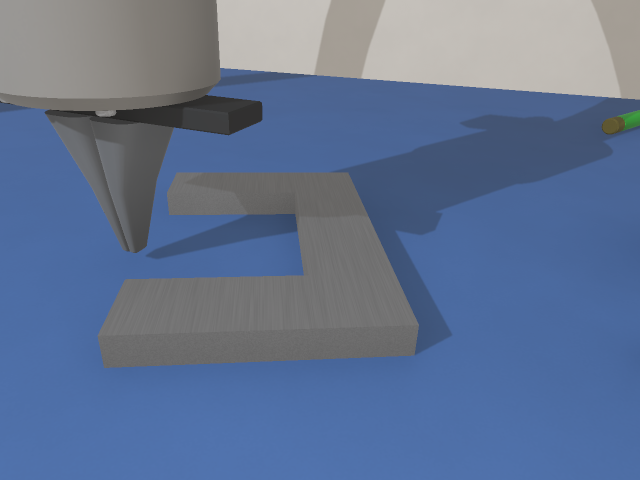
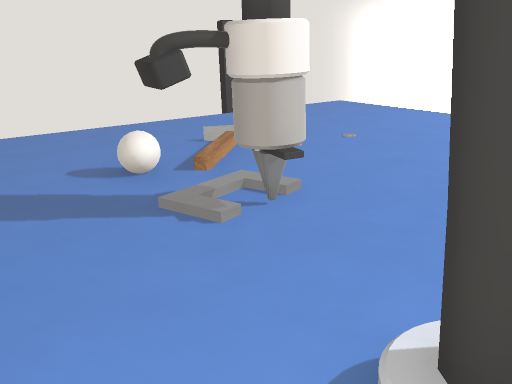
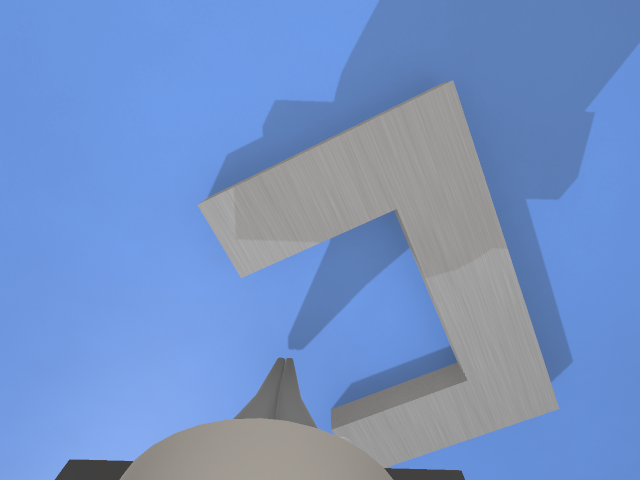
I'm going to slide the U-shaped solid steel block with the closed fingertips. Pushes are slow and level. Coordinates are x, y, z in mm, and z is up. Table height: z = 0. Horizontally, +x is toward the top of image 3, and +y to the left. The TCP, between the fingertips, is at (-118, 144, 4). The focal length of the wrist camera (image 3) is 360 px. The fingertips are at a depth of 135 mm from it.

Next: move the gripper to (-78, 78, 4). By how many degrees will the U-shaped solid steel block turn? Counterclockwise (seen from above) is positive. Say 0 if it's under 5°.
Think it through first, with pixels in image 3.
The push goes from (285, 363) to (474, 268).
In image 3, it goes mostly right.
The center of mass is at (416, 300).
The push's line passes through the center of mass.
Pushing right, through the center of mass, slides it with almost no turn.
Answer: 0

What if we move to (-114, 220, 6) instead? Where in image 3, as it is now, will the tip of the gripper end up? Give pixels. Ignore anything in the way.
(77, 358)
